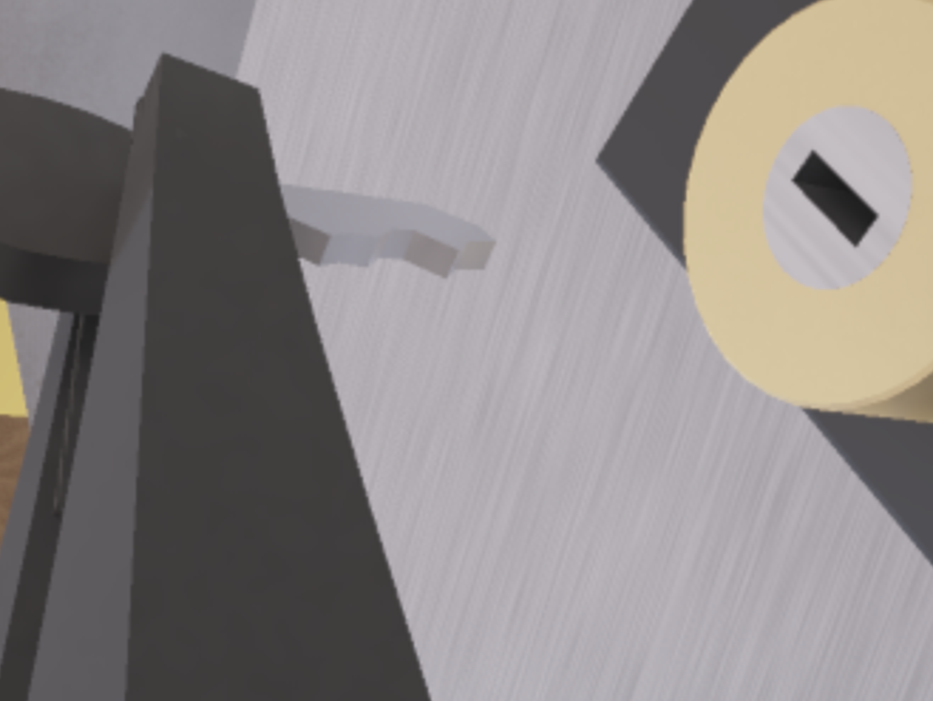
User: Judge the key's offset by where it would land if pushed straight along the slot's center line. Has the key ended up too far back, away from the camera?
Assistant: Yes
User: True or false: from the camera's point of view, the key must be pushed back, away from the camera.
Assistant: False
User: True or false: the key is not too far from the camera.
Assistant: False
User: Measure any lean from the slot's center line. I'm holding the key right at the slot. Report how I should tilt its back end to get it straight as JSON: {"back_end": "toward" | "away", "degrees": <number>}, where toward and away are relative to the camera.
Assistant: {"back_end": "away", "degrees": 4}
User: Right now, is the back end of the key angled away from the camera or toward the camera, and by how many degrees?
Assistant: Toward the camera, 4 degrees
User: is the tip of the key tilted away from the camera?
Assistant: yes
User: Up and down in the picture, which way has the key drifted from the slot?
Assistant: Down
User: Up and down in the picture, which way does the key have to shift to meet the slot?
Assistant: Up
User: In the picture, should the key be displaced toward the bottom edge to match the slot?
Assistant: No
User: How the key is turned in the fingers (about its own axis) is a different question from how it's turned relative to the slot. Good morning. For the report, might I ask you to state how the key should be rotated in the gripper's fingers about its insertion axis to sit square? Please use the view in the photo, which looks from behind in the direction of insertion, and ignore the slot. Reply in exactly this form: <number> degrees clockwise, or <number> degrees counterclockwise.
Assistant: 10 degrees clockwise
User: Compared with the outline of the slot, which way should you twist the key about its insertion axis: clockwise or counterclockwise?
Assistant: Twist it clockwise.
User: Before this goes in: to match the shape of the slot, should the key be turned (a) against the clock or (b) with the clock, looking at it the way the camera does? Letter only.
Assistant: b
